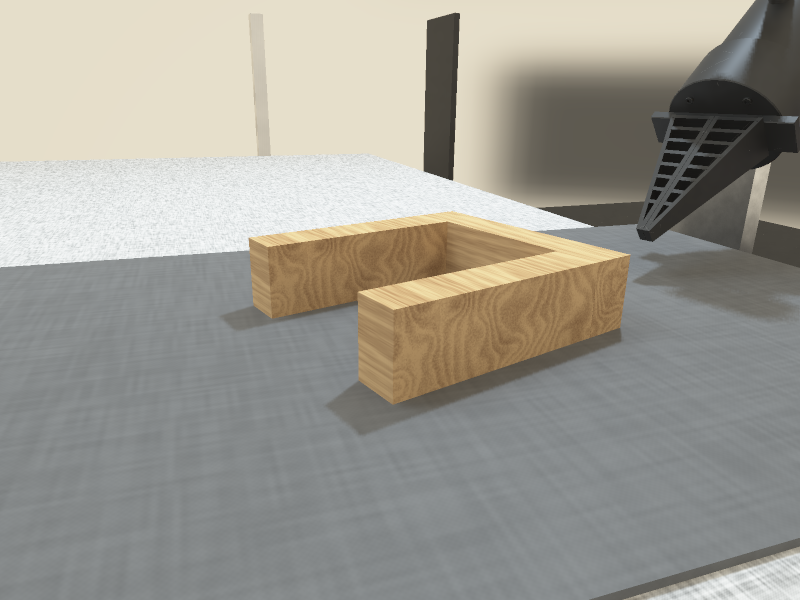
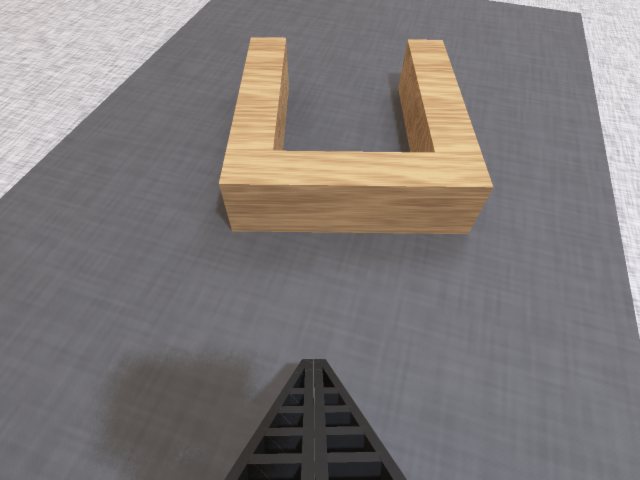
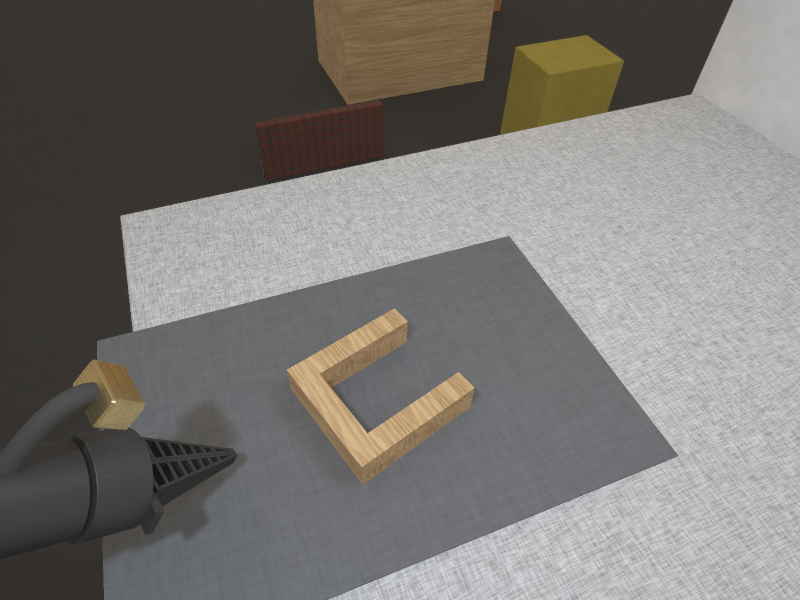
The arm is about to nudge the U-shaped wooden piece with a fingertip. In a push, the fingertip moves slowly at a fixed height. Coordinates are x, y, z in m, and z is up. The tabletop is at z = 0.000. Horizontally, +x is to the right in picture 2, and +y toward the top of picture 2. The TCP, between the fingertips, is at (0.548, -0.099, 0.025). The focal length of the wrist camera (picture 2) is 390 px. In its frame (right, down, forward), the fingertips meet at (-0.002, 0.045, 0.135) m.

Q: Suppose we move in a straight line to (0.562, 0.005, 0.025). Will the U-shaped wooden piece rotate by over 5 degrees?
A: No.

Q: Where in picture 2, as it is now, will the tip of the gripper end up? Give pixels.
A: (344, 162)

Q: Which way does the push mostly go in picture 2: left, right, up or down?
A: up

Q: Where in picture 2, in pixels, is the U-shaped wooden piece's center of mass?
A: (349, 139)

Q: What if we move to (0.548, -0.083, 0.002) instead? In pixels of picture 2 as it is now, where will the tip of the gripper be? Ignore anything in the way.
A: (313, 350)

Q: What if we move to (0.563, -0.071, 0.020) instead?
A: (353, 304)

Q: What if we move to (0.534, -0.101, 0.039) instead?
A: (269, 362)

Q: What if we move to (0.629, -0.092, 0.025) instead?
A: (541, 350)
